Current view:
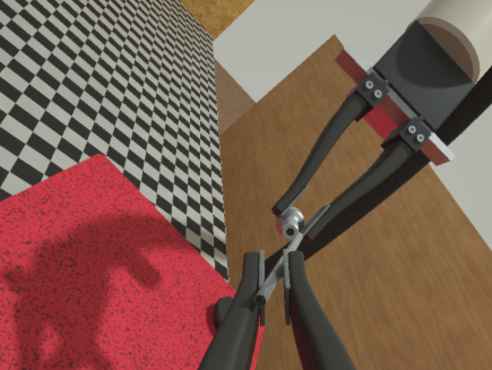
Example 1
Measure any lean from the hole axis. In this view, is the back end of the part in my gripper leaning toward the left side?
Yes
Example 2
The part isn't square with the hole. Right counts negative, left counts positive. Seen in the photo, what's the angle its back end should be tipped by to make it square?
-8°
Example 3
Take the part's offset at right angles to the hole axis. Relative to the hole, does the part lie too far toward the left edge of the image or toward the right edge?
It lies too far toward the right edge.
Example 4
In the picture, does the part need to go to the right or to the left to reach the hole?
It needs to go to the left.
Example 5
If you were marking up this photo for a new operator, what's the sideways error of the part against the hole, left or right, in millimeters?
Right, 5.2 mm
